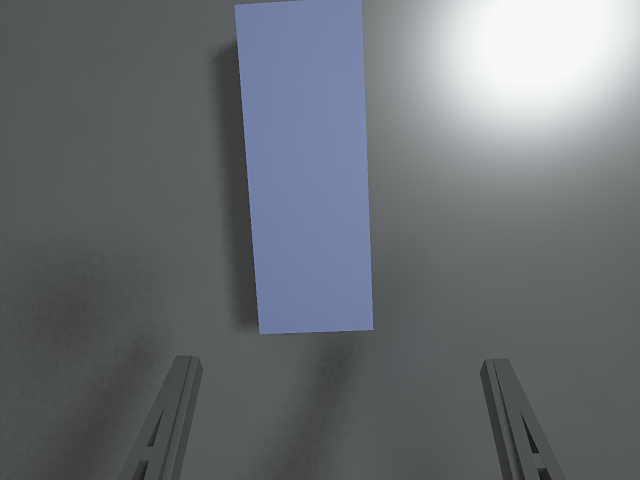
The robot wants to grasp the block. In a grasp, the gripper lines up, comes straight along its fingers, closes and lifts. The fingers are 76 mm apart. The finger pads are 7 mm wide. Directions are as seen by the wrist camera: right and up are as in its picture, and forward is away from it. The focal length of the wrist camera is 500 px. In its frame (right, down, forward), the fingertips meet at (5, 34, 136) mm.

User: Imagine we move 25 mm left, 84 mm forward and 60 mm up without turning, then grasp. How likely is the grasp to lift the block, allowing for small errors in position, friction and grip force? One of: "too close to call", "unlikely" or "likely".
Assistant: too close to call

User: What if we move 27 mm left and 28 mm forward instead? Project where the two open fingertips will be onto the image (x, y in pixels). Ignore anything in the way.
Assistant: (140, 341) and (371, 344)

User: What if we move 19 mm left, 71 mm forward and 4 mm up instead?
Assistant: (195, 312) and (378, 313)

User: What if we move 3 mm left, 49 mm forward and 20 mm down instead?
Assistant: (224, 385) and (430, 387)
